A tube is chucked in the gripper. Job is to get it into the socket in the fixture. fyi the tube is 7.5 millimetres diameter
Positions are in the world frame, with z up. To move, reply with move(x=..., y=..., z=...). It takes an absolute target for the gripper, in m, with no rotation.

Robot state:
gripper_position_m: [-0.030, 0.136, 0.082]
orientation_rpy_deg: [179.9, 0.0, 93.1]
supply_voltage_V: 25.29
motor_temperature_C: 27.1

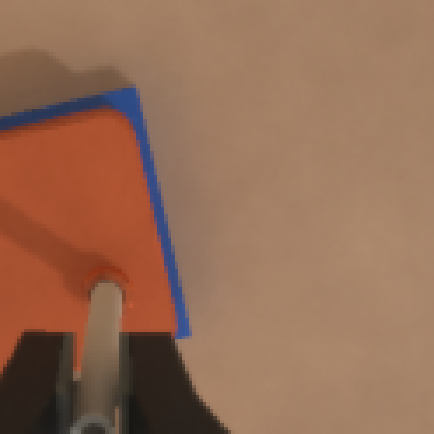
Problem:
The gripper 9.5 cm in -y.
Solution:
move(x=-0.030, y=0.041, z=0.082)
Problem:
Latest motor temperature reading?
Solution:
27.1 C
